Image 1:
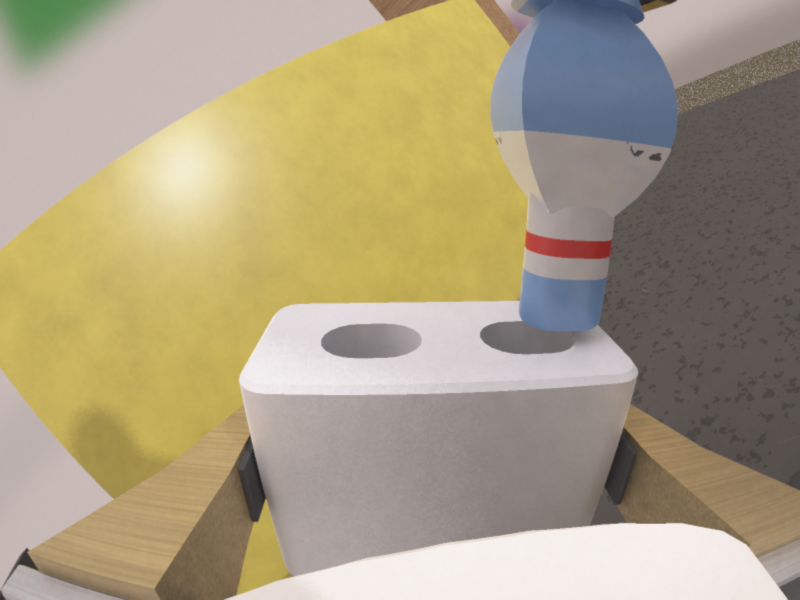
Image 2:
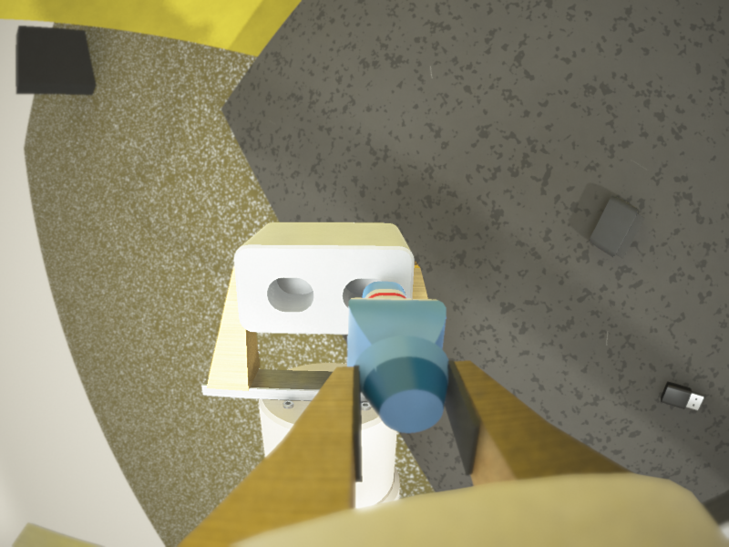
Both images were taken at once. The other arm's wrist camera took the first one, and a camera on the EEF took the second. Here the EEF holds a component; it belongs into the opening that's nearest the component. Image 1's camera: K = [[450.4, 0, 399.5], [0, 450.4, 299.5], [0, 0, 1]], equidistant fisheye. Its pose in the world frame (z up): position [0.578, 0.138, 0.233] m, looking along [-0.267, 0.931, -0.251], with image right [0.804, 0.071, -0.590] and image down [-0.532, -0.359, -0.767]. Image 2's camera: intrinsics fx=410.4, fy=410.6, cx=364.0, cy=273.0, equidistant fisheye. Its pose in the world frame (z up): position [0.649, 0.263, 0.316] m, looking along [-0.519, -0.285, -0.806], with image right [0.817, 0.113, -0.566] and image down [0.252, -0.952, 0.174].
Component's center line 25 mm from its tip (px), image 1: [574, 184]
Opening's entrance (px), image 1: [527, 336]
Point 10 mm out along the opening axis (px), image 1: [533, 284]
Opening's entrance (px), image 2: [366, 296]
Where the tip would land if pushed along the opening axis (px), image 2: [383, 293]
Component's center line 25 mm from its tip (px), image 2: [390, 322]
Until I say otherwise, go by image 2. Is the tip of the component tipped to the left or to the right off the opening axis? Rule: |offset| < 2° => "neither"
neither
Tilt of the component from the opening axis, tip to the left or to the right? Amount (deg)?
0.9° left
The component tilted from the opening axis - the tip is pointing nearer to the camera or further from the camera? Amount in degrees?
0.5° further
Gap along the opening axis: 2.8 mm
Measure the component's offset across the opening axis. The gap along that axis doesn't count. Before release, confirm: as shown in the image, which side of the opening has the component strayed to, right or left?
Right
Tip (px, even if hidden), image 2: [383, 295]
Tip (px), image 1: [559, 319]
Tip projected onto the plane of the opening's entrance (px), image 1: [557, 332]
